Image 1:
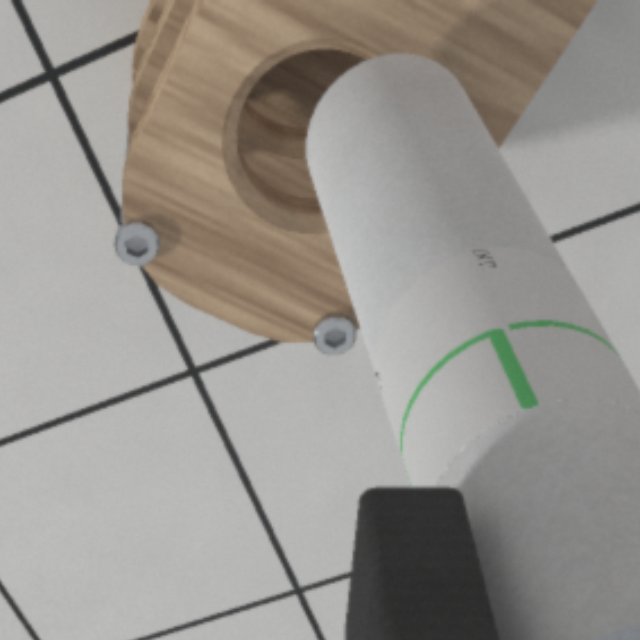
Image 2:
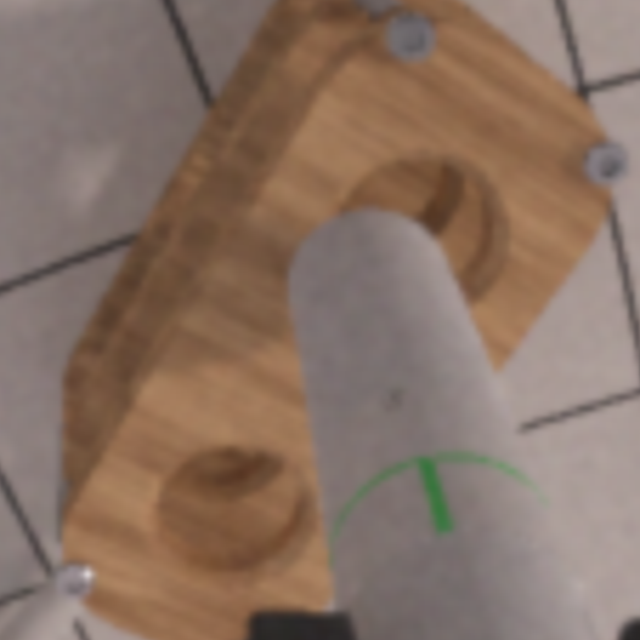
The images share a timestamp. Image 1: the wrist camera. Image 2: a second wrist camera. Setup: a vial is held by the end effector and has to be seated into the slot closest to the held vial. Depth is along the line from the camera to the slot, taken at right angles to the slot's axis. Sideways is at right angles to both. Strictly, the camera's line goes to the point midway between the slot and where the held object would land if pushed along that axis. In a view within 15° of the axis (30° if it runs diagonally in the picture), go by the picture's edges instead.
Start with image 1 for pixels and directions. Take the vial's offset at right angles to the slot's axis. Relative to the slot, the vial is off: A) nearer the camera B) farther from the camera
A

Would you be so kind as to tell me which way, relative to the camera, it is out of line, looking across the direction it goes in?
Toward the camera

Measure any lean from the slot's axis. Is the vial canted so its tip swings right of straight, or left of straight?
Left

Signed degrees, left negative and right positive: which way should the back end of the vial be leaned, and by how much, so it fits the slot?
-4°

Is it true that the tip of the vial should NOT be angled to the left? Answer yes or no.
yes

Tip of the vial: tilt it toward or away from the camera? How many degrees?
Away, 2°

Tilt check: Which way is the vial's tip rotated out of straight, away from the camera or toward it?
The tip is rotated 2° toward the camera.

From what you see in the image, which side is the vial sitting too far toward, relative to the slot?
The right

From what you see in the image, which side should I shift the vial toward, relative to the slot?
The left
